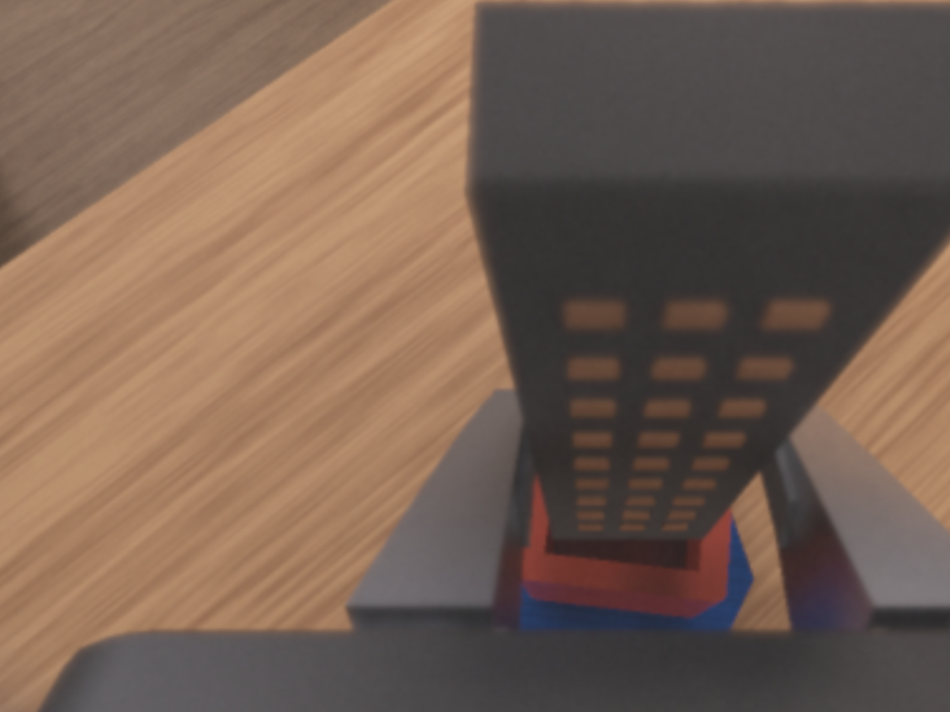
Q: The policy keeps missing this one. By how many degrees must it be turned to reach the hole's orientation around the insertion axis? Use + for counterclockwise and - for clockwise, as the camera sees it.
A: -7°
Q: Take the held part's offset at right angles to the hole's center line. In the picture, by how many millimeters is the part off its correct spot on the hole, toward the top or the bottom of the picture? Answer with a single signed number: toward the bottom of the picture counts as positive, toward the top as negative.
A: -2.3 mm
